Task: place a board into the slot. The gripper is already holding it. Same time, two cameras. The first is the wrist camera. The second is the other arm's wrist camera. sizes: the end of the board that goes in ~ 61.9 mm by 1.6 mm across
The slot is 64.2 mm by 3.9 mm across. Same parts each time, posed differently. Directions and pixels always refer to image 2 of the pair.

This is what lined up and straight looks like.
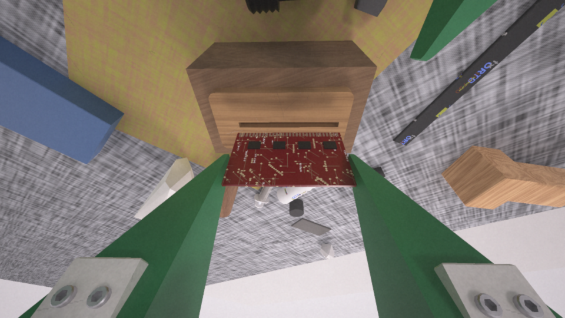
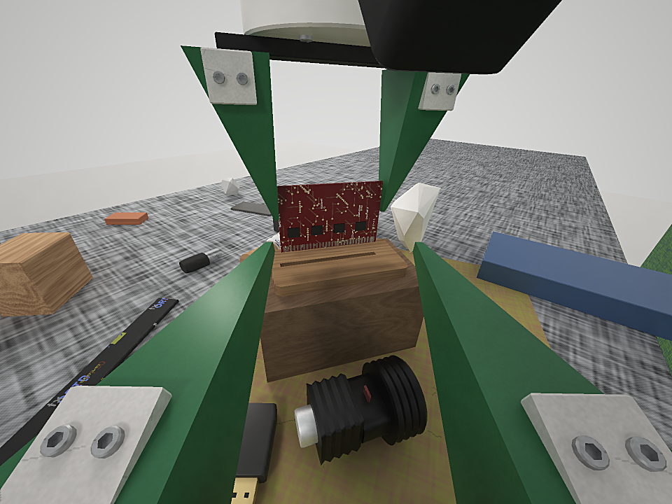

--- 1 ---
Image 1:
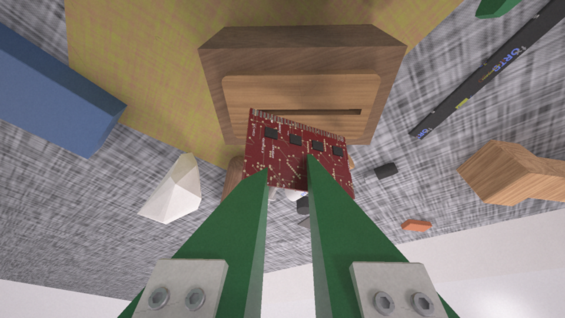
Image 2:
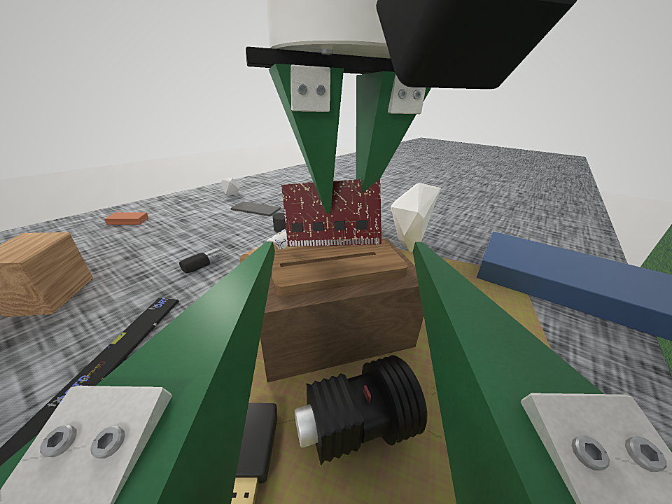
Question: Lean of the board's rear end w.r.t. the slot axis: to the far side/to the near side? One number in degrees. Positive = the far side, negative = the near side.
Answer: 17.4

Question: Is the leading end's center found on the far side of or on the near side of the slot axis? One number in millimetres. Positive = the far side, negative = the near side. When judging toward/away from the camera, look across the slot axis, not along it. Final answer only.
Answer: 4

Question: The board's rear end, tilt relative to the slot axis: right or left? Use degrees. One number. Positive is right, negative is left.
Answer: -5.5

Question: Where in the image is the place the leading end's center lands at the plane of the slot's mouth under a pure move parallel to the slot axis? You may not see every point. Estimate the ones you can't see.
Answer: (333, 255)

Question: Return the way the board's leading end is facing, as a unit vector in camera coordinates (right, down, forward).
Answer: [0.06, 0.97, 0.22]
